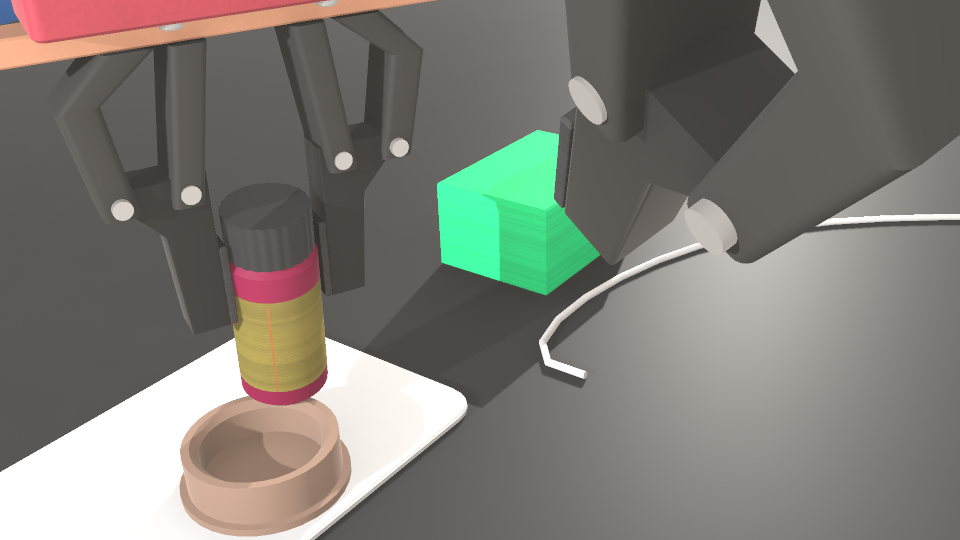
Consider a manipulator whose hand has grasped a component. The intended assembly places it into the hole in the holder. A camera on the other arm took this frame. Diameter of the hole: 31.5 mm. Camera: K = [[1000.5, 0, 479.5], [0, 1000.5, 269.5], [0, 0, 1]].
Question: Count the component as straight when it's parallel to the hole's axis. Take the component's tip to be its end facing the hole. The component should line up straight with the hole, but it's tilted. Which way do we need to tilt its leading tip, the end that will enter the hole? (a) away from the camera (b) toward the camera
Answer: b
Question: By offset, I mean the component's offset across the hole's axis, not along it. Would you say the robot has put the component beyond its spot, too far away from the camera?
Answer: Yes
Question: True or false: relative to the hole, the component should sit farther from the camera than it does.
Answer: False
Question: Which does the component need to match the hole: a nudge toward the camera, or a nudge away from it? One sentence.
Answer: It needs a nudge toward the camera.
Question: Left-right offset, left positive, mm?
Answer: -9 mm
